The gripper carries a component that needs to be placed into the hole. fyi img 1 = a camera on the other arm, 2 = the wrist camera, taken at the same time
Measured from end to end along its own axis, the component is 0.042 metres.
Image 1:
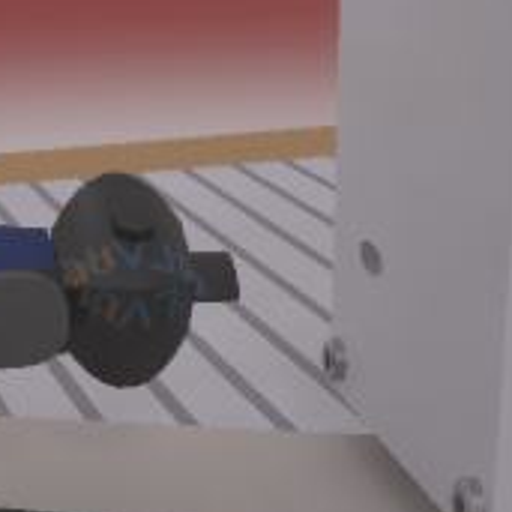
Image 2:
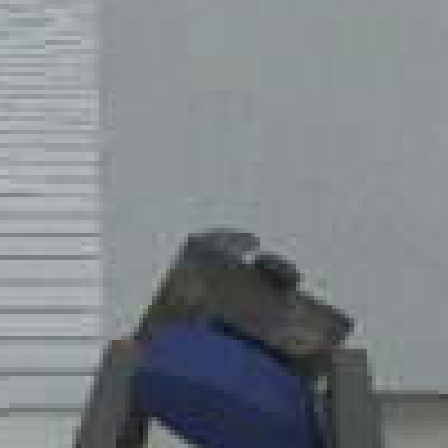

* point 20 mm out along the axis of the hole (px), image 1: (230, 268)

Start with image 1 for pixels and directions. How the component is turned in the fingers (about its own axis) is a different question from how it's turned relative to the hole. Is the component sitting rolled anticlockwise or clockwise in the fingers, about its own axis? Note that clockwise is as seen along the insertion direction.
clockwise
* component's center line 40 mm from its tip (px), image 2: (233, 423)
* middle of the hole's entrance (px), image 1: (370, 258)

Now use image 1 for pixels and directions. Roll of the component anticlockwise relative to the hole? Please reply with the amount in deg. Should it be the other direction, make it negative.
-28

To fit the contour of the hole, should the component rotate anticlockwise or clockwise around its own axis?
anticlockwise
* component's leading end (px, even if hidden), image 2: (239, 296)
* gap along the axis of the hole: 20.2 mm
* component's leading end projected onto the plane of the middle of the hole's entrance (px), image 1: (376, 265)

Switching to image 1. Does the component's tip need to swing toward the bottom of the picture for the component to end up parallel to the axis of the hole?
no

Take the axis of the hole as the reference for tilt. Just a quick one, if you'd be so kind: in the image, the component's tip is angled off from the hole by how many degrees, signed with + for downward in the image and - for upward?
+2°
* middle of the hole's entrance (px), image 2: (225, 243)

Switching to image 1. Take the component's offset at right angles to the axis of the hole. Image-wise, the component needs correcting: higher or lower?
Higher

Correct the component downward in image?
No
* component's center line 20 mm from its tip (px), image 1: (89, 281)
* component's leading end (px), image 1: (233, 275)
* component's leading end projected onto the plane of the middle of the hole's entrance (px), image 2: (244, 245)
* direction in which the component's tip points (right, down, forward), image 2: [-0.09, -0.31, 0.95]
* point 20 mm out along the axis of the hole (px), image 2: (219, 293)

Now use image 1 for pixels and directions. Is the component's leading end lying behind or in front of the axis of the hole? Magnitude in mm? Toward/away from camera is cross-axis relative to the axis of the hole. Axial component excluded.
in front, 2.7 mm

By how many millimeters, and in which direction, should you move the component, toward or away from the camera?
2.7 mm away from the camera

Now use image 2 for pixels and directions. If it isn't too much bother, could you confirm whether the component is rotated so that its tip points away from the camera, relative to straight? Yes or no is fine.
Yes

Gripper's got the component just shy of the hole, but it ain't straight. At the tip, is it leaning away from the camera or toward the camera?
Away
